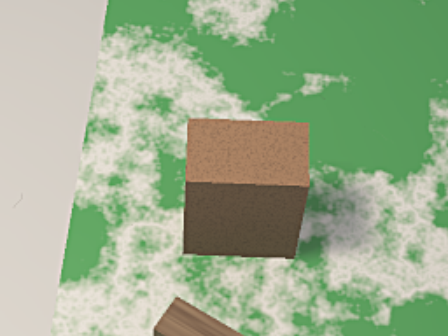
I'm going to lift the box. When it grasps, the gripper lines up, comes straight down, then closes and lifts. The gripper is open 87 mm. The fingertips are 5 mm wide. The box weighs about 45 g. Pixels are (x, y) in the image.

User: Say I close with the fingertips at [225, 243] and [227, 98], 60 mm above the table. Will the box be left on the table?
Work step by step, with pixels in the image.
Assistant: Way in: clear.
The fingers overlap it by 17 mm from their tips.
Width at the pads: 37 mm
Once gripped, the pads press on it head-on.
Weight: about 45 g
Center of mass: [243, 190], 10 mm horizontally from the middle of where it's gripped
The pads can hold that.
Answer: No.
